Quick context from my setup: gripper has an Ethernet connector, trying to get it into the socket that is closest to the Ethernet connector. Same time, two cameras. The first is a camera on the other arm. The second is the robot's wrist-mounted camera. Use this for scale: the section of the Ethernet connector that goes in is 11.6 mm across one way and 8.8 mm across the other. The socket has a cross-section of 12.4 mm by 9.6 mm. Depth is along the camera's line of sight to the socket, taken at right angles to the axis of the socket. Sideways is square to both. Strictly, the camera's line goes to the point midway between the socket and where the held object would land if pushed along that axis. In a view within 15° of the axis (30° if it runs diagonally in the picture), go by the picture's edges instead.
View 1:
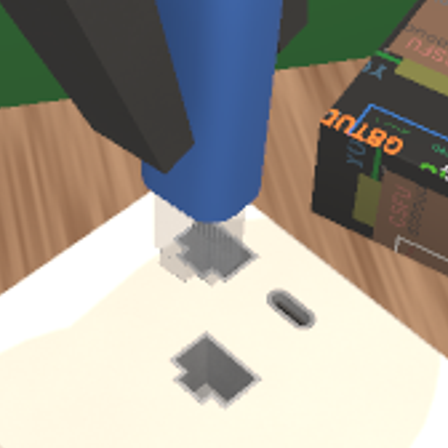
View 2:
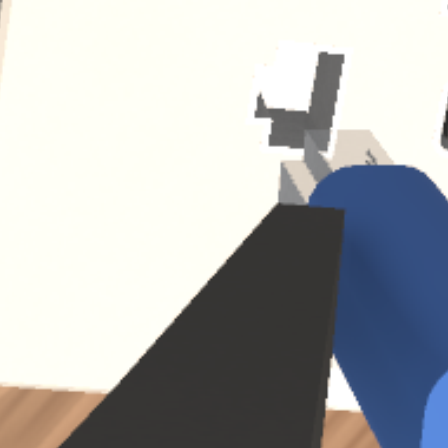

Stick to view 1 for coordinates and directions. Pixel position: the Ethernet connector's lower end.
[196, 254]
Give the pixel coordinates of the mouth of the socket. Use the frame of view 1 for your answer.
[215, 369]
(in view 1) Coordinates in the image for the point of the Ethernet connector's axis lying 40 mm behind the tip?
[210, 38]
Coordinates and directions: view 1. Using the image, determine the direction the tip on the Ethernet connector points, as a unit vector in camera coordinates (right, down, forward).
[-0.11, 0.59, 0.80]
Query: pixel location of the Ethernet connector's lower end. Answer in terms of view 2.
[331, 182]
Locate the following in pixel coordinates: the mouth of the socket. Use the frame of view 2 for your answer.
[306, 100]
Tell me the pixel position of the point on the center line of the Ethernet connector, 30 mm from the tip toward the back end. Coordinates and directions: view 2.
[413, 309]
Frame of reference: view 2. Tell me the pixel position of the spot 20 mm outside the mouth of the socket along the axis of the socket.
[334, 158]
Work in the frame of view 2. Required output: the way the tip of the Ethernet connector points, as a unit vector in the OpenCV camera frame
[-0.27, -0.26, 0.93]
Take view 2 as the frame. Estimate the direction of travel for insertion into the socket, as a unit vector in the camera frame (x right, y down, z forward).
[-0.20, -0.25, 0.95]
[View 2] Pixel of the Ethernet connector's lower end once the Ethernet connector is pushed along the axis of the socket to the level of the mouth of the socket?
[287, 84]
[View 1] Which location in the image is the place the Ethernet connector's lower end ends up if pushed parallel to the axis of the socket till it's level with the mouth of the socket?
[197, 372]
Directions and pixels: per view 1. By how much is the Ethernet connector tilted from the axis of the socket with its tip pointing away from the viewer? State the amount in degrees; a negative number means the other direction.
-2.9
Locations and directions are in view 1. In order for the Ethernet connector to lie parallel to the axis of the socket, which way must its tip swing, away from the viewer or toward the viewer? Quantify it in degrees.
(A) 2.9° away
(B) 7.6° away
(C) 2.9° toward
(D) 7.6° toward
A
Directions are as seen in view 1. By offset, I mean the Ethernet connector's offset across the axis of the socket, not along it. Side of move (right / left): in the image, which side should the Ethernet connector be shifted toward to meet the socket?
Right
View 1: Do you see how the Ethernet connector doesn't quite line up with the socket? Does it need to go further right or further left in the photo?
It needs to go further right.
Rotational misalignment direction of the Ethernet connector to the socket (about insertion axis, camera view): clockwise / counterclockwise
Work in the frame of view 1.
counterclockwise
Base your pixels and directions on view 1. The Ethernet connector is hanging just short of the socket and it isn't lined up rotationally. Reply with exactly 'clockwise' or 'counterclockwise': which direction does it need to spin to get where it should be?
clockwise
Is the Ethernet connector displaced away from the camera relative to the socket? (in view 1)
No
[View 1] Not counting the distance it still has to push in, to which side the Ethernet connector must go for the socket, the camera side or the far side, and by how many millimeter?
To the far side, 1 mm.
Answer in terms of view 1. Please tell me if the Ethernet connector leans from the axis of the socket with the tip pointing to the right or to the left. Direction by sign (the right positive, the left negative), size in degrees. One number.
-2.8
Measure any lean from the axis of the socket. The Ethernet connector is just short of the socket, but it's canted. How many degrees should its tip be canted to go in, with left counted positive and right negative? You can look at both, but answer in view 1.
-2.8°
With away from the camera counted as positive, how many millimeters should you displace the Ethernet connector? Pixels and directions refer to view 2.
3 mm
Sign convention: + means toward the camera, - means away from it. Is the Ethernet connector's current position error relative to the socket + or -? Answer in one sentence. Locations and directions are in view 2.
The error is +.
